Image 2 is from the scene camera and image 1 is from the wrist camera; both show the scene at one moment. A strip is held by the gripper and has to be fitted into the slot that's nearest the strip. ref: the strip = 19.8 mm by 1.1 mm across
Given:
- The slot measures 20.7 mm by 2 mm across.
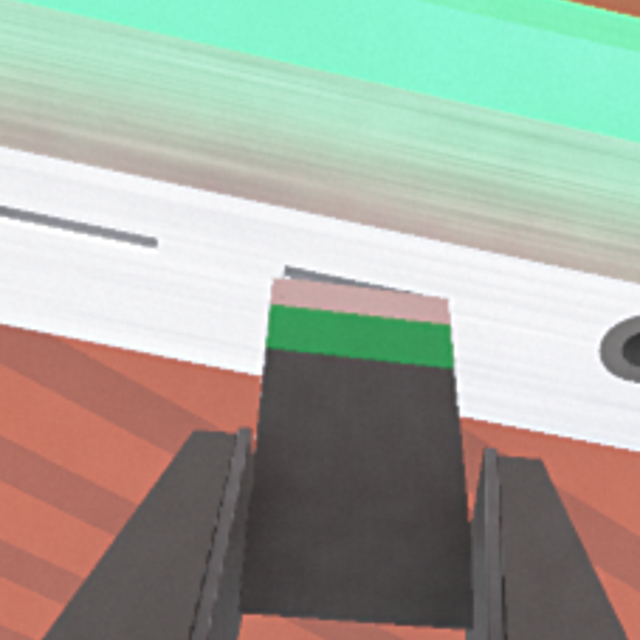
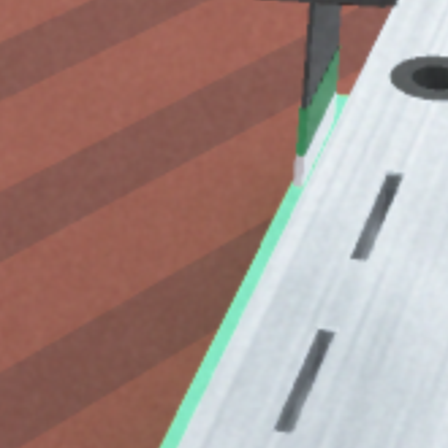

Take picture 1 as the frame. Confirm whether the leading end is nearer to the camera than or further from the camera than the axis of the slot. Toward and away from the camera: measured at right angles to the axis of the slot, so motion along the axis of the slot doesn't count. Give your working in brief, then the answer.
Picture 1: leading end at (360, 290), slot at (366, 290)
Picture 2: leading end at (314, 152), slot at (376, 214)
Let g be the gap along the axis, d the offset away from picture 1's camera, and s the offset to the right in picture 1
s ≈ -0.7 mm
In picture 1 it looks 0.1 mm out along the axis: 0.68 g + 0.73 d = 0.1
In picture 2 it looks -7.8 mm across the axis (right is positive): 1.0 d + 0.06 s = -7.8
Solving: g = 8.5 mm, d = -7.8 mm
Answer: Nearer
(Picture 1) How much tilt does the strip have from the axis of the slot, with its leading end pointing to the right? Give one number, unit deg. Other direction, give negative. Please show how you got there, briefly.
Leading end at (360, 290)
30 mm back along its center line: (360, 539)
If it were straight, that would be at (333, 530)
The difference has a component of 28.4 px to the right
At about 11.6 px/mm, that's 28.4 / 11.6 = 2.4 mm
Its tail end leans asin(2.4 / 30) = 5° that way, so its leading end points to the left
Answer: -5
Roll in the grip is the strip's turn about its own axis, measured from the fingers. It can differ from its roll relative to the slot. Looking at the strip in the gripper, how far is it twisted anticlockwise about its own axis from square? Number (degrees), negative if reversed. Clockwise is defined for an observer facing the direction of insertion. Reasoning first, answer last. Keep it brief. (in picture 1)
Across its leading end, its midline runs from (271, 280) to (447, 301)
Square in the fingers, that would run from (270, 288) to (449, 292)
So it's rolled about 8° clockwise
Answer: -8
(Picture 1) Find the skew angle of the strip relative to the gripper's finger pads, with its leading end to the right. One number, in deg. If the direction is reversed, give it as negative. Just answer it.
-5
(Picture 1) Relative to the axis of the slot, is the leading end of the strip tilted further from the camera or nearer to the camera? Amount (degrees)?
Nearer, 2°
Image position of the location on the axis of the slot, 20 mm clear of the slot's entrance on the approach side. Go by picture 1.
(352, 420)
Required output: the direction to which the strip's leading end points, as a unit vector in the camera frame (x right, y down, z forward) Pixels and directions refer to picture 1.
[-0.02, -0.61, 0.79]
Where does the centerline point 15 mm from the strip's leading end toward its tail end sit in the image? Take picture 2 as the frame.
(323, 36)
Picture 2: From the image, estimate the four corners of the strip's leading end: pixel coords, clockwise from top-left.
(325, 118), (334, 119), (302, 187), (293, 186)
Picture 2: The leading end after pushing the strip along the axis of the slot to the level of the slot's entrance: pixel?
(312, 212)
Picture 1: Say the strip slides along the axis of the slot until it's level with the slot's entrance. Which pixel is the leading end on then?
(366, 241)
